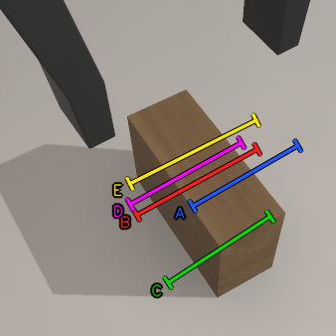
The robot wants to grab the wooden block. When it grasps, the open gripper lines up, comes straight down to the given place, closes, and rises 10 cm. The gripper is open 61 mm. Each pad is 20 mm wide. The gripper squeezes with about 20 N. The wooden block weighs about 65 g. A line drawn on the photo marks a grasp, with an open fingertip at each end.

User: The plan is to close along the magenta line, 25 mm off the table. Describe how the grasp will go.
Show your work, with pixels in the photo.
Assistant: Open fingertips: (130, 204) and (241, 142)
Way in: clear.
The fingers overlap it by 23 mm from their tips.
Width at the pads: 30 mm
Once gripped, the pads press on it head-on.
Weight: about 65 g
Center of mass: (201, 194), 13 mm horizontally from the middle of where it's gripped
The pads can hold that.
Answer: It's held firmly, and lifts cleanly.
